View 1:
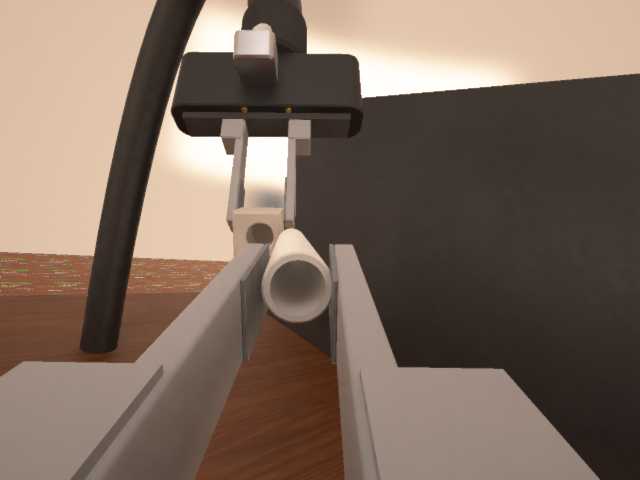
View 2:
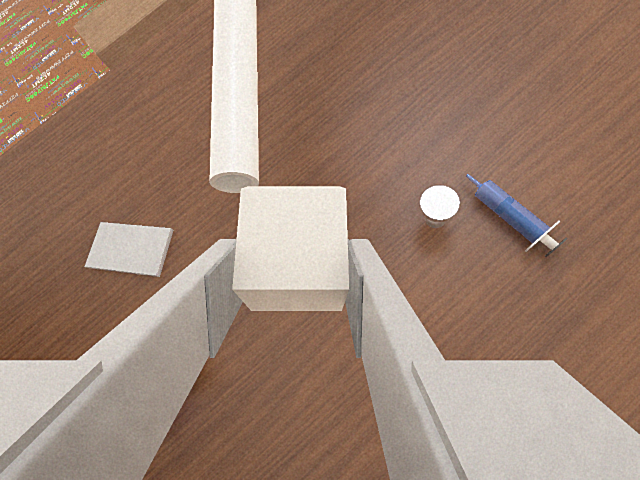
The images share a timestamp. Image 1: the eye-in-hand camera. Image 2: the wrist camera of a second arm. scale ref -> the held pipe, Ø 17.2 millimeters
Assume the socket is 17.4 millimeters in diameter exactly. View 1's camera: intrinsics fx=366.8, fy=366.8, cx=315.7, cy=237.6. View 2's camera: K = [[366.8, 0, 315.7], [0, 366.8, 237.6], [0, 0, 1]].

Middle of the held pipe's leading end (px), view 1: (291, 242)
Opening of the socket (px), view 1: (259, 237)
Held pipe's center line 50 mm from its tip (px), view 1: (292, 250)
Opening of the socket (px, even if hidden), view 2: (291, 207)
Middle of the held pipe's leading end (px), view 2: (234, 183)
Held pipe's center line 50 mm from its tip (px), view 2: (235, 68)
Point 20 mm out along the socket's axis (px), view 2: (292, 158)
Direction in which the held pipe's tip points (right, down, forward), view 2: [0.06, 0.96, -0.29]
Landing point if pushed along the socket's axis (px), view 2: (232, 209)
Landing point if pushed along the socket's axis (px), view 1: (292, 239)
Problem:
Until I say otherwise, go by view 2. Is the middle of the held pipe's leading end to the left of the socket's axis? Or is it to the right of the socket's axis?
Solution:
Left
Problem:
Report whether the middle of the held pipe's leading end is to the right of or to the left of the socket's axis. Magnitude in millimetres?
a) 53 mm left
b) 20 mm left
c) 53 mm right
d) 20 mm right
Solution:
b
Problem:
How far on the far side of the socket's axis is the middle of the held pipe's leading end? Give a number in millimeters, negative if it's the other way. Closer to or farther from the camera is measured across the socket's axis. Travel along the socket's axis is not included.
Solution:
5
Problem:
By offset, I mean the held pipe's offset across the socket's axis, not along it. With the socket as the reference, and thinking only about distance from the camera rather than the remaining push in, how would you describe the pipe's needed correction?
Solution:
Closer to the camera
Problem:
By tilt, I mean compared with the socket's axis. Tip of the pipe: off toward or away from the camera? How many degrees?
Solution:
Away, 4°
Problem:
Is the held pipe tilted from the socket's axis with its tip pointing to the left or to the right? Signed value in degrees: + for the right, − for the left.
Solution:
4
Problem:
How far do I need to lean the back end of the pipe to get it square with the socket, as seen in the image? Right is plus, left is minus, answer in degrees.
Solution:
4°
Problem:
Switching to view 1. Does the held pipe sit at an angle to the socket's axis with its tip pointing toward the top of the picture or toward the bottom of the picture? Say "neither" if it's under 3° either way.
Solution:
Down
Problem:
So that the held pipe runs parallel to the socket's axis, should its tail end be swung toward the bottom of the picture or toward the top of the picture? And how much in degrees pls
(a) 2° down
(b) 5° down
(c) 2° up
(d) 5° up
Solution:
b
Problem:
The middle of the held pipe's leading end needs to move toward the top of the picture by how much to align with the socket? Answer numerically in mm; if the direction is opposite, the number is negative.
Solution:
2
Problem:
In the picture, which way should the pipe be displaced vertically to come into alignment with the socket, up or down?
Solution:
Up
